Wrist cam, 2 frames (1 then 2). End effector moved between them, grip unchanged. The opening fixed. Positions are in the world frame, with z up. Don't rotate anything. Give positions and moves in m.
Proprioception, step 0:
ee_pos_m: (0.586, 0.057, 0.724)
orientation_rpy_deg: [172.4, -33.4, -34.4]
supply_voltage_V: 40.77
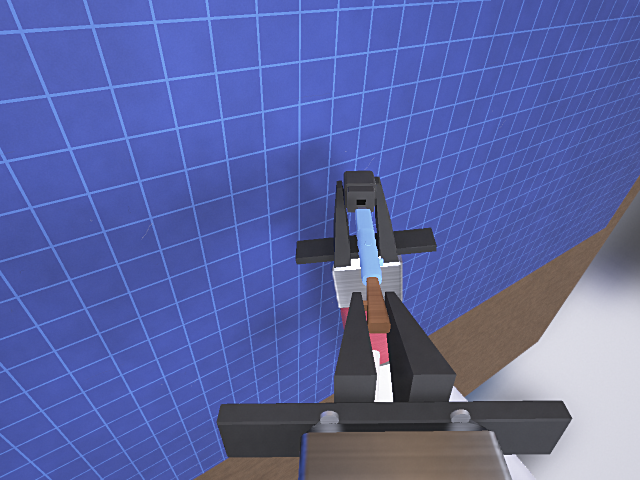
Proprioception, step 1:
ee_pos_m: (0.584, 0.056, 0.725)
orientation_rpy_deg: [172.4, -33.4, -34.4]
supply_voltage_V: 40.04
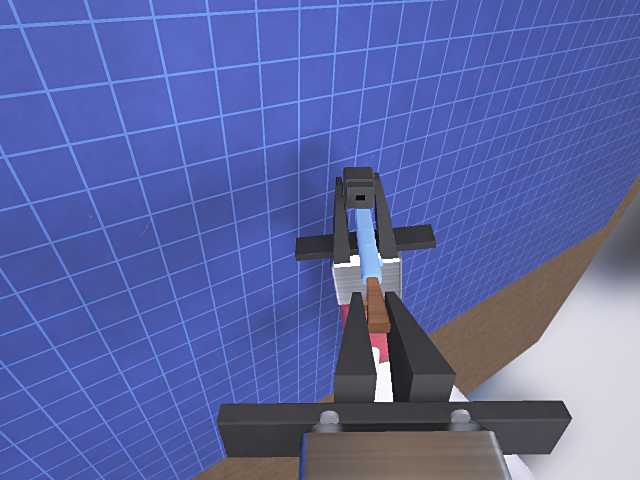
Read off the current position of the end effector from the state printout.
(0.584, 0.056, 0.725)
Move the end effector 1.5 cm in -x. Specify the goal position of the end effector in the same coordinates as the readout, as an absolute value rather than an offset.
(0.569, 0.056, 0.725)
